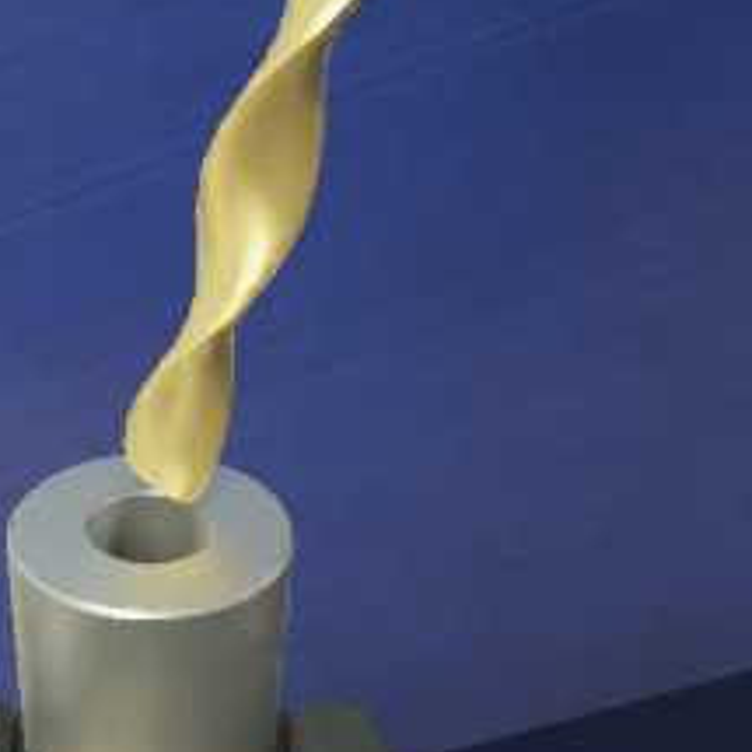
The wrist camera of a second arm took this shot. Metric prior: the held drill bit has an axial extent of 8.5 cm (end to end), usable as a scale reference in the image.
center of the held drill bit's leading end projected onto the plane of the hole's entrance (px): (160, 492)
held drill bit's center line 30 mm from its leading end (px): (286, 95)

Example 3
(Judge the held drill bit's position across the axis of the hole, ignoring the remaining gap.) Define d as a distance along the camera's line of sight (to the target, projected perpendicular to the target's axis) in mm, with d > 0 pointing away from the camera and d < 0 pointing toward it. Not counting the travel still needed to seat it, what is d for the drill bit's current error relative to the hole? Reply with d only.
5

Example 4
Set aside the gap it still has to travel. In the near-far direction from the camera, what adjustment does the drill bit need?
Move it nearer the camera.

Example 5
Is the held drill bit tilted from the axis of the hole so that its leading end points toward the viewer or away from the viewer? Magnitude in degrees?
toward, 1°
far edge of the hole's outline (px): (151, 492)
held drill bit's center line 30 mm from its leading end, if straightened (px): (164, 78)
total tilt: 16°
